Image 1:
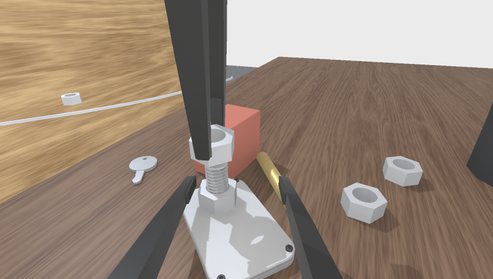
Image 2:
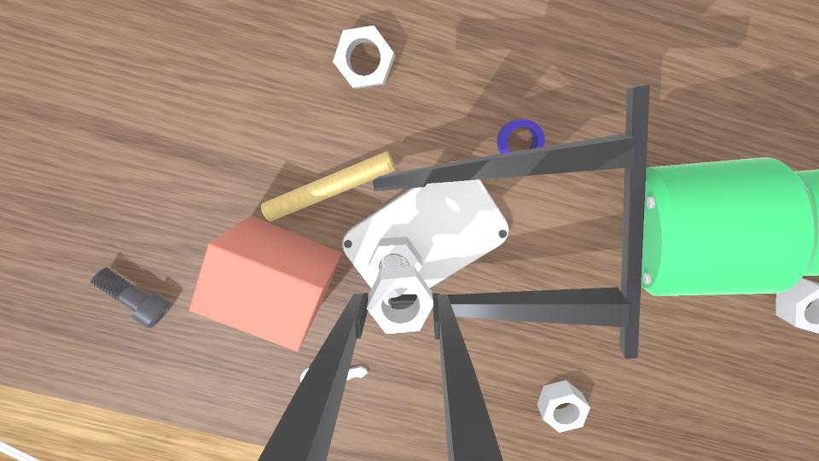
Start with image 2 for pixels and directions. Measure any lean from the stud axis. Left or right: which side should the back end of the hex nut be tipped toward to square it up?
Left
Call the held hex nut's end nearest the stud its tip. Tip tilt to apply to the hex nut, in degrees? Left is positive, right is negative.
-4°
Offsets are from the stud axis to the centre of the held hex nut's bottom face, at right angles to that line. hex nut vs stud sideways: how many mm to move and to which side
4.4 mm, left
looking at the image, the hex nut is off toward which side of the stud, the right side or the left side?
the right side
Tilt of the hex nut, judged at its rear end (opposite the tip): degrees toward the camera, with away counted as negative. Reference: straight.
3°
